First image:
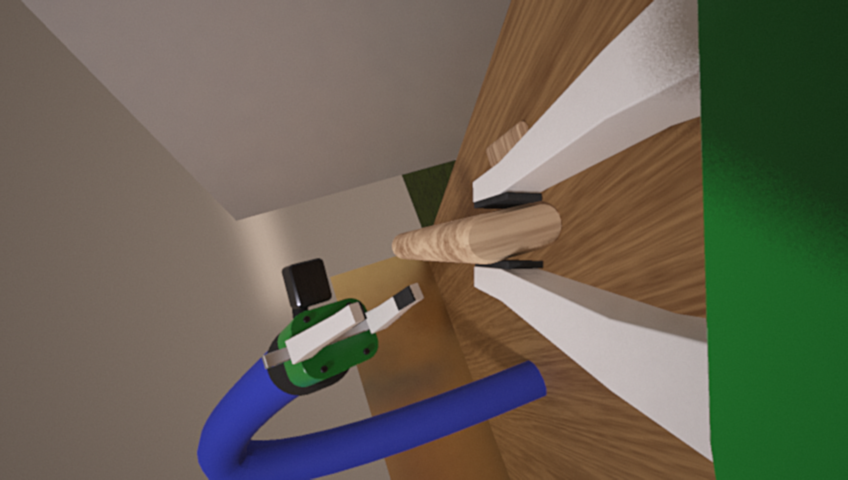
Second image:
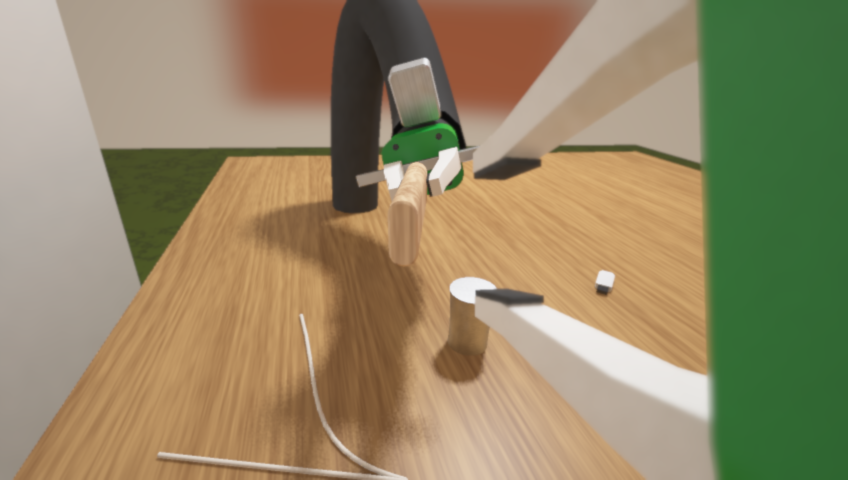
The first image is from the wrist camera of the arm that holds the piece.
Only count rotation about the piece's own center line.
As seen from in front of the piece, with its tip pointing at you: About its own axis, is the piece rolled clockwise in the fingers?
yes
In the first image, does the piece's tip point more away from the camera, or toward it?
away
